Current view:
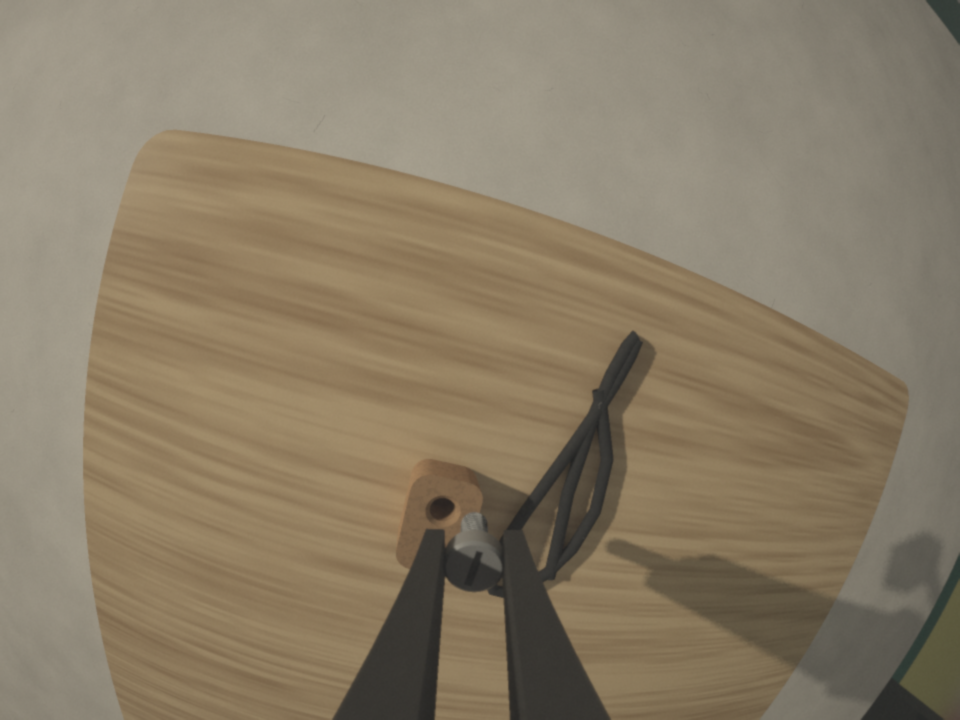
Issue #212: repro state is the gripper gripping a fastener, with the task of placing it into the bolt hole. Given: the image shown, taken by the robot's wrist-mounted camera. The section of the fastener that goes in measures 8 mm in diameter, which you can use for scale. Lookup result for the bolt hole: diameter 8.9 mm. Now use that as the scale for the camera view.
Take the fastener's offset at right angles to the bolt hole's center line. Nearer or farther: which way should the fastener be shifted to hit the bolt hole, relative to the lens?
Farther

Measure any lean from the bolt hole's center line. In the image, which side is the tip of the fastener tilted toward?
Right

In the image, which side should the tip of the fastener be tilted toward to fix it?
Left

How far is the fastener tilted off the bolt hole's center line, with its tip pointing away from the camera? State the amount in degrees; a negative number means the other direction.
+3

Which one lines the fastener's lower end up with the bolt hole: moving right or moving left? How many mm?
left, 9.1 mm

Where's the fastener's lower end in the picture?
(474, 523)

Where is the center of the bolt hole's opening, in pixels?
(442, 511)

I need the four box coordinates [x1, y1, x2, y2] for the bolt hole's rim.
[429, 499, 456, 523]

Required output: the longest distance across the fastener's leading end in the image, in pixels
26 px

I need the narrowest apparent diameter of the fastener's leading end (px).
23 px

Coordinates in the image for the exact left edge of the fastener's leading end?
(461, 524)

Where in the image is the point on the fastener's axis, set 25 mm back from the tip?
(473, 564)

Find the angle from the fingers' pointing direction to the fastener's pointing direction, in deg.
10°

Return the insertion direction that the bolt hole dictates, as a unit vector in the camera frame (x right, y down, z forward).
[-0.12, -0.10, 0.99]

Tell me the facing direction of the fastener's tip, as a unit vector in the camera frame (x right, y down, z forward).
[-0.01, -0.07, 1.00]

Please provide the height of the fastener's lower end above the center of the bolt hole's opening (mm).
16.4 mm

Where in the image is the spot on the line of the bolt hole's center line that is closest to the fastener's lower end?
(445, 534)

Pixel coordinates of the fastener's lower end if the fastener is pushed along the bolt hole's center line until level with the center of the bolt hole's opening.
(468, 501)

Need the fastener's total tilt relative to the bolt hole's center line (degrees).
7°
